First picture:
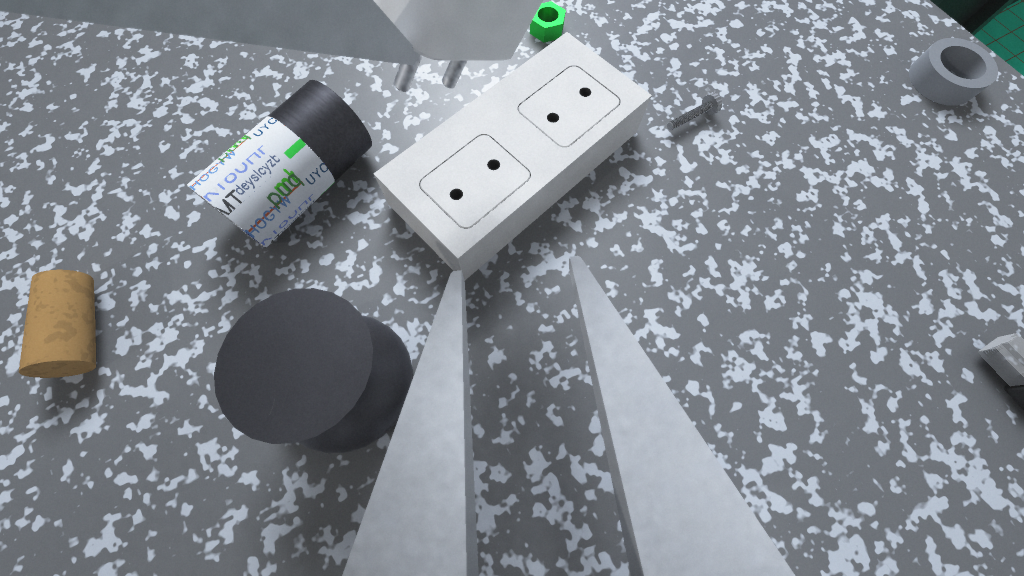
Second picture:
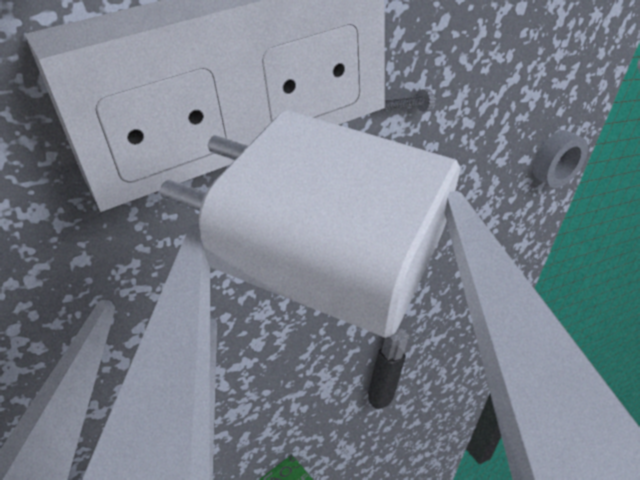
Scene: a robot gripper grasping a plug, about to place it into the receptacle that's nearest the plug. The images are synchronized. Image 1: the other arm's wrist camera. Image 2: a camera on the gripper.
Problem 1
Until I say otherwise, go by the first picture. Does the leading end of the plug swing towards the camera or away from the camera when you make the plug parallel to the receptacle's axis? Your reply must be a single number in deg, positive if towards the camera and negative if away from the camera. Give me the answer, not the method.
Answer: -13
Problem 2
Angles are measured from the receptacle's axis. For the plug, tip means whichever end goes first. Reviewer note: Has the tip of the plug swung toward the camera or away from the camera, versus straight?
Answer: The tip has swung 13° toward the camera.
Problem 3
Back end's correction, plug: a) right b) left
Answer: b
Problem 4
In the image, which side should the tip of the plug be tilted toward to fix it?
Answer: Right
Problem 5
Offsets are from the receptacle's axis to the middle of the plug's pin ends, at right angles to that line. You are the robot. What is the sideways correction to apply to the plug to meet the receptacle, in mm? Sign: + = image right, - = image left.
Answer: +10.8 mm
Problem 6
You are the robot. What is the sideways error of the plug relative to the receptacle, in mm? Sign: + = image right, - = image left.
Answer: -10.8 mm
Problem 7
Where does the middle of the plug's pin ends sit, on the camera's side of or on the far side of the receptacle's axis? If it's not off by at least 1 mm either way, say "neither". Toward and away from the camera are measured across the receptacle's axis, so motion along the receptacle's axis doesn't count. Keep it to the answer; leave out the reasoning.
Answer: far side
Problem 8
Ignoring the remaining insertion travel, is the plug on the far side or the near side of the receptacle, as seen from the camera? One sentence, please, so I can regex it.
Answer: It is on the far side.
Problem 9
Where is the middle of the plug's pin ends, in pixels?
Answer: [425, 86]
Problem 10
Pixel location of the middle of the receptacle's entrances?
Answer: [475, 179]
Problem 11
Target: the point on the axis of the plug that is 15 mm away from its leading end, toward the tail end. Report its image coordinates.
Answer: [446, 37]
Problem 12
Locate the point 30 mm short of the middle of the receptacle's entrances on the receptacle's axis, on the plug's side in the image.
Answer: [468, 124]
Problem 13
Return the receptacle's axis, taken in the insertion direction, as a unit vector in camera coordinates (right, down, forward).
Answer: [-0.01, 0.34, 0.94]
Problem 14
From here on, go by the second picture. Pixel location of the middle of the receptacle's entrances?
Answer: [166, 126]
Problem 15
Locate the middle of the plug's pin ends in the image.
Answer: [189, 164]
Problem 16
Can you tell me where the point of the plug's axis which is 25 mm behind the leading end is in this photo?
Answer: [283, 197]
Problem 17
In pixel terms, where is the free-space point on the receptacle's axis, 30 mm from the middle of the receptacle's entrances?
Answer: [203, 171]
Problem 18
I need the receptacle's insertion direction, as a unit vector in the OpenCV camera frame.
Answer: [-0.51, -0.52, 0.68]
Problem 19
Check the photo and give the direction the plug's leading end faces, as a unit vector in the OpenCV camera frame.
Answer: [-0.90, -0.33, 0.28]
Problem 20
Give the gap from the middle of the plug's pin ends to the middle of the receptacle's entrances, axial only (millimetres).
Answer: 41.8
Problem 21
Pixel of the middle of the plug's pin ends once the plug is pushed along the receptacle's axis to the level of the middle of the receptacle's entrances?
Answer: [137, 100]
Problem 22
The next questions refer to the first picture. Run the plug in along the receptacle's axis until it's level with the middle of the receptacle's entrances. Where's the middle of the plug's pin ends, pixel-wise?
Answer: [445, 171]
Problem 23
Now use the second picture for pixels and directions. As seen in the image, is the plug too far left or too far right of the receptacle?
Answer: Too far left
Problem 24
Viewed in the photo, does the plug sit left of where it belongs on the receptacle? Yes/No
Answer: Yes
